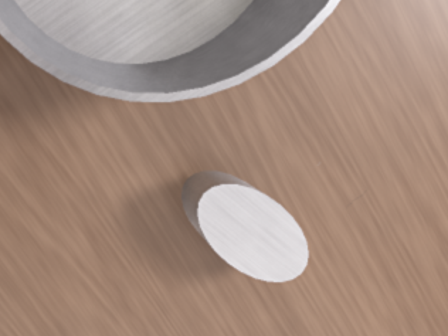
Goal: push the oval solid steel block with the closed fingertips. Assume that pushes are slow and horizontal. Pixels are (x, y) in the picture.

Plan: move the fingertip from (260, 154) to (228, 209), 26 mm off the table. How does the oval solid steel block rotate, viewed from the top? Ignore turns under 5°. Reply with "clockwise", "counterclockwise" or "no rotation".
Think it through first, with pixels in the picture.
In the picture, it goes mostly down.
The center of mass is at (242, 224). Projected to the push's height, it's at (249, 230).
The push's line passes left of the center of mass.
Pushing down, left of the center of mass, turns it counterclockwise.
Answer: counterclockwise
